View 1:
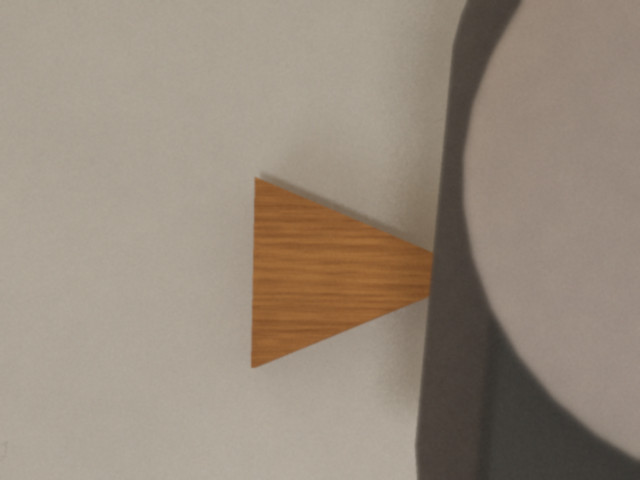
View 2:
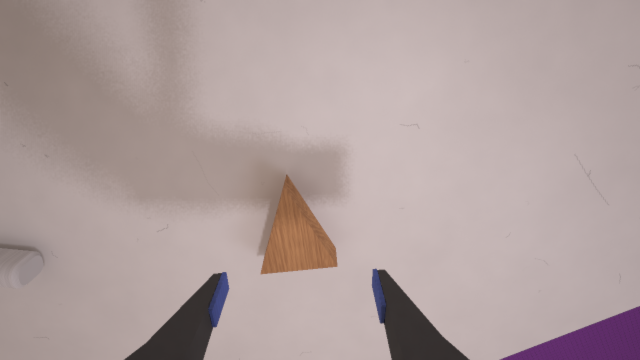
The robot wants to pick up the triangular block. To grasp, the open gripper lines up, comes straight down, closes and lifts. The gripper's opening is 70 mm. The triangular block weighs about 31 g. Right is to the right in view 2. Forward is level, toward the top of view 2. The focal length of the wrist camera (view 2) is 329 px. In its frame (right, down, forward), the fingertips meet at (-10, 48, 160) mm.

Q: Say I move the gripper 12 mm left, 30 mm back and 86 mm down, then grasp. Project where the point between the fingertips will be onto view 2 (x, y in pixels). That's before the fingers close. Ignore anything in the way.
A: (290, 230)

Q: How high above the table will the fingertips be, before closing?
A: 15 mm

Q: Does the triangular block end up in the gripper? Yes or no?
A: Yes

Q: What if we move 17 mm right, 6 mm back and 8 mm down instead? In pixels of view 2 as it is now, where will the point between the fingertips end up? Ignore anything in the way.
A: (333, 276)

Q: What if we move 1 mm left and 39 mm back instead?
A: (299, 335)

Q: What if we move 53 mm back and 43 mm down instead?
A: (304, 295)

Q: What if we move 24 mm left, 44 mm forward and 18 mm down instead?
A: (250, 180)

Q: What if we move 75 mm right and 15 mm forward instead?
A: (459, 252)

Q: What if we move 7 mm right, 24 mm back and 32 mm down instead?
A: (315, 272)

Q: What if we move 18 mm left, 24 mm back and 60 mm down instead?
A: (277, 245)
